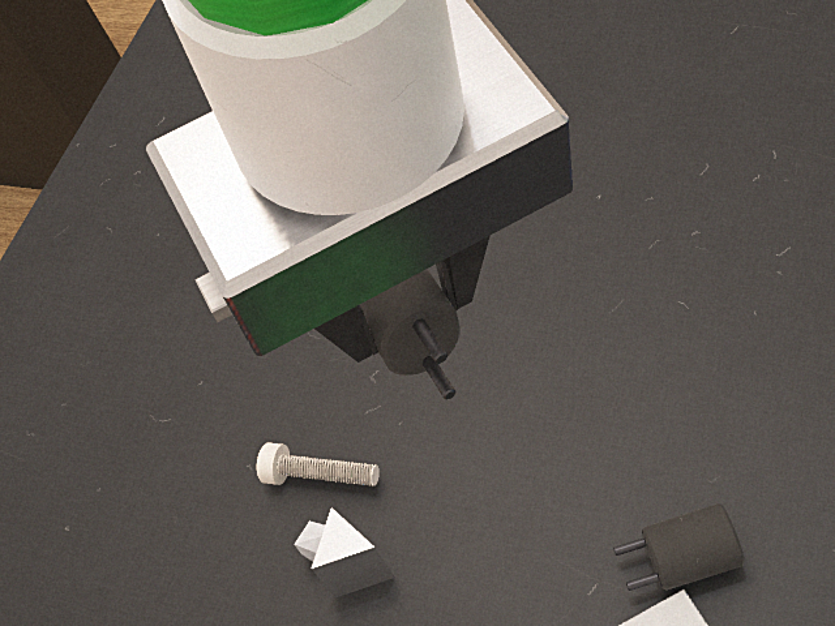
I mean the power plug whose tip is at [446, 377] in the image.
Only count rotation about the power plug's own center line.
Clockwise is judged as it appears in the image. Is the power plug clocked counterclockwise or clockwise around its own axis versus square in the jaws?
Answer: clockwise
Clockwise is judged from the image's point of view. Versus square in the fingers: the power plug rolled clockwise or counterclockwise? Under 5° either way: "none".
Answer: none
